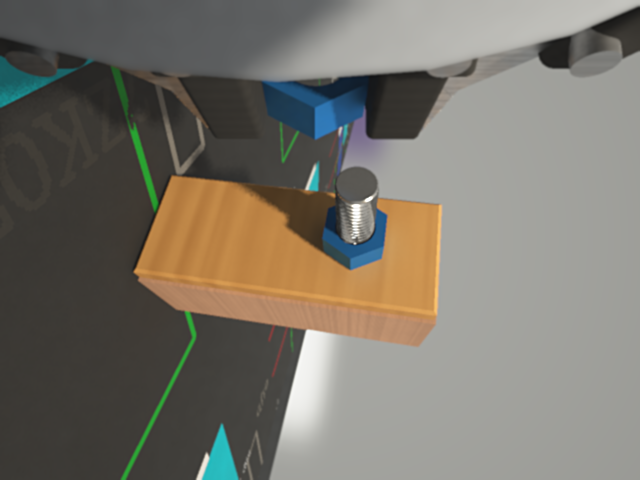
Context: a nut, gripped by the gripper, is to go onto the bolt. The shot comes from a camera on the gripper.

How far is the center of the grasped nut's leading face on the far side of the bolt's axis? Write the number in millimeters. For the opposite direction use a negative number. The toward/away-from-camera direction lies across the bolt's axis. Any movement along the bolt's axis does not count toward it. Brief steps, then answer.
Leading end at (315, 94), bolt at (356, 183)
Gap along the axis ≈ 22.9 mm
Pushed straight on, it lands at (322, 171)
Its miss has a component of 13.1 px to the far side
Scale that way ≈ 3.77 px/mm
Offset = 13.1 / 3.77 = 3.5 mm
Answer: 3.5
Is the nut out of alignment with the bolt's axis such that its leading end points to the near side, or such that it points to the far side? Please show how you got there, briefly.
If it were straight, the nut would be seen about 46° from end-on
It's seen about 39° from end-on
Its tail end leans 46 - 39 = 7° to the near side, so its leading end points to the far side
Answer: Far side
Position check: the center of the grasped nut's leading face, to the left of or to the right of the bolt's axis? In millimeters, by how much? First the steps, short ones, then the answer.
Leading end at (315, 94), bolt at (356, 183)
Gap along the axis ≈ 22.9 mm
Pushed straight on, it lands at (322, 171)
Its miss has a component of 33.6 px left
Scale that way ≈ 4.53 px/mm
Offset = 33.6 / 4.53 = 7.4 mm
Answer: Left, 7.4 mm
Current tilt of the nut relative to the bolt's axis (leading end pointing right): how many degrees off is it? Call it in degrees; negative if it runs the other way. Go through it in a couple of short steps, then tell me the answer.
Leading end at (315, 94)
10 mm back along its center line: (315, 50)
If it were straight, that would be at (311, 45)
The difference has a component of 4.5 px right
At about 6.63 px/mm, that's 4.5 / 6.63 = 0.7 mm
Its tail end leans asin(0.7 / 10) = 4° that way, so its leading end points left
Answer: -4
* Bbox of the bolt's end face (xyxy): [334, 165, 378, 202]
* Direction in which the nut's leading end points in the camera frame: [0.00, 0.34, 0.94]
